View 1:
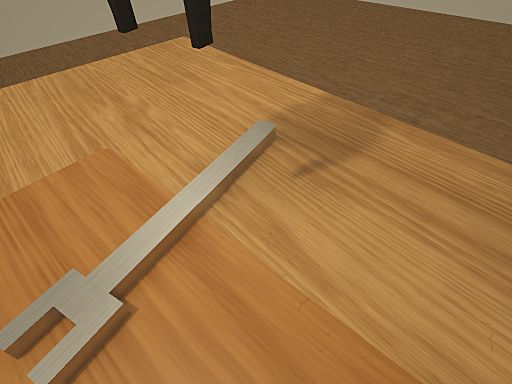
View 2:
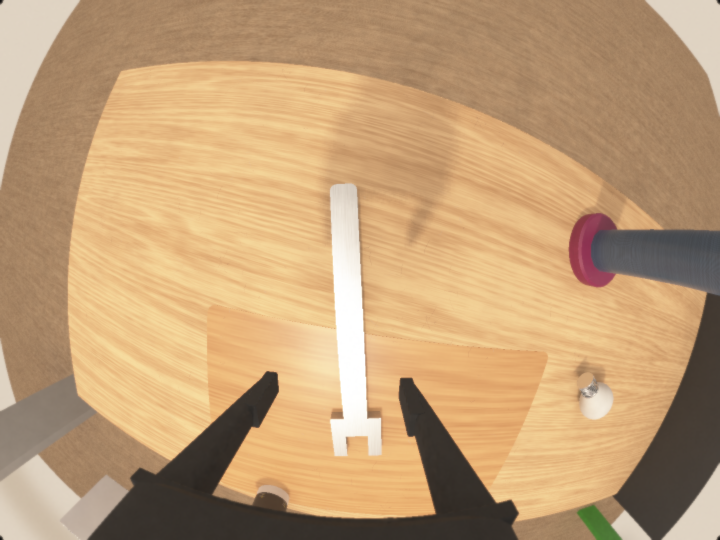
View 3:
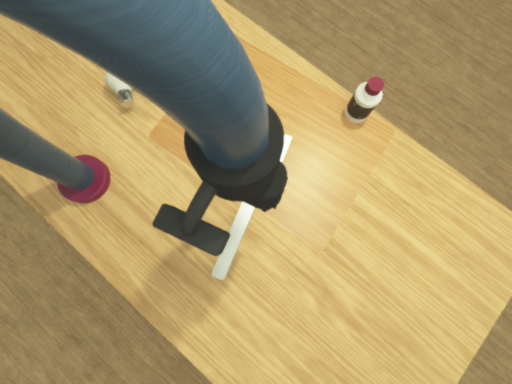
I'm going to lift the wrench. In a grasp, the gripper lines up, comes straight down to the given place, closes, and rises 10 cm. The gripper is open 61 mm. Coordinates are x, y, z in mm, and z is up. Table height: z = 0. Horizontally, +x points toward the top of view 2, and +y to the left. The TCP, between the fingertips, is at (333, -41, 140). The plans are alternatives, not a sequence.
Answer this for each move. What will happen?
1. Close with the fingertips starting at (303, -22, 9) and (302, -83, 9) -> It's held firmly, and lifts cleanly.
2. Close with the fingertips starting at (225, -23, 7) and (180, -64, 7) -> A finger hits the wrench on the way in.
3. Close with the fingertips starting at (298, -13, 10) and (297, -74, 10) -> It's held firmly, and lifts cleanly.
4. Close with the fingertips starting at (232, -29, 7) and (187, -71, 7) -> A finger hits the wrench on the way in.
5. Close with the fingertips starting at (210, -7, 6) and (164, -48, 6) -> It swings in the fingers, since they grip too far from its center of mass.
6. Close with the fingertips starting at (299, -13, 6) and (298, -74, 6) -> It's held firmly, and lifts cleanly.
